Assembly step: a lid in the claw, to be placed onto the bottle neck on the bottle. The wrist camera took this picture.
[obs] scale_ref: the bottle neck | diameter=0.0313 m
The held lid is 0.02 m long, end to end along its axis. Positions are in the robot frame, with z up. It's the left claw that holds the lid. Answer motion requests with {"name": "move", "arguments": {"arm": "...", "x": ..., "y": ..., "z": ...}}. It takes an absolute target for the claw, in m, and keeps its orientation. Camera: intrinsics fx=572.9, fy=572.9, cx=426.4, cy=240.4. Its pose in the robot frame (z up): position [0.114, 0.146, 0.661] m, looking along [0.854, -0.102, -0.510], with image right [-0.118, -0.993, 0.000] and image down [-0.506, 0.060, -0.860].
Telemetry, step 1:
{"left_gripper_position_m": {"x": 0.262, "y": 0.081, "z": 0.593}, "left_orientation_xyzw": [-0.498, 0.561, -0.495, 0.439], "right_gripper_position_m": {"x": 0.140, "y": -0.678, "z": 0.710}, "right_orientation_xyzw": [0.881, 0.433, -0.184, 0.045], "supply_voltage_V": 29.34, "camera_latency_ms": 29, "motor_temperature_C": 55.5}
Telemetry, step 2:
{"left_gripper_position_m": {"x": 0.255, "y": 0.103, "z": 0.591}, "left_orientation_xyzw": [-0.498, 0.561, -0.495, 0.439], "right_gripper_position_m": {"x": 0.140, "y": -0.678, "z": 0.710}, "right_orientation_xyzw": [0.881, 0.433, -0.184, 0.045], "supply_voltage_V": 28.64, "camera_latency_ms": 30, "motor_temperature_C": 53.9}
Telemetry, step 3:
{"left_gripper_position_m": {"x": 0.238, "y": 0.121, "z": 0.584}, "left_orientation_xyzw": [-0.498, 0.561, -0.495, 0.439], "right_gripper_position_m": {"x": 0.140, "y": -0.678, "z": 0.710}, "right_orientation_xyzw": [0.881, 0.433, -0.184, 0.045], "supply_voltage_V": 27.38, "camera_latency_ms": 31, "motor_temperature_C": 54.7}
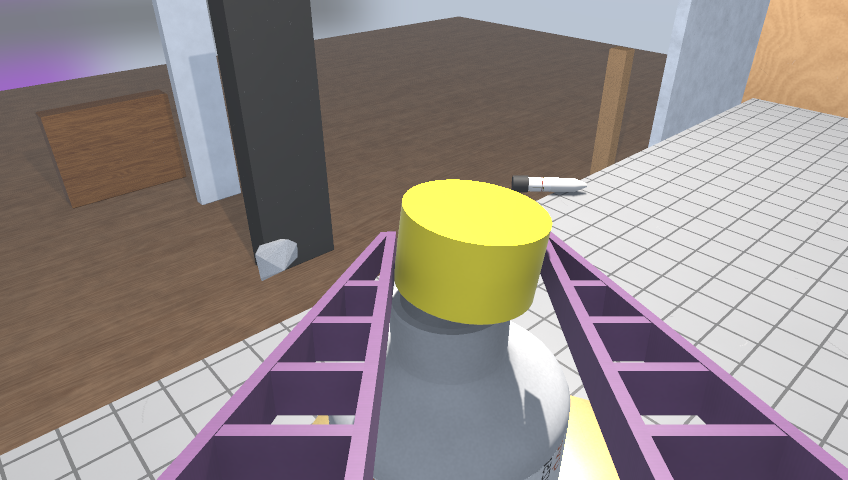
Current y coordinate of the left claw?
0.121 m
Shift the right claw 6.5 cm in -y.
{"name": "move", "arguments": {"arm": "right", "x": 0.140, "y": -0.743, "z": 0.710}}
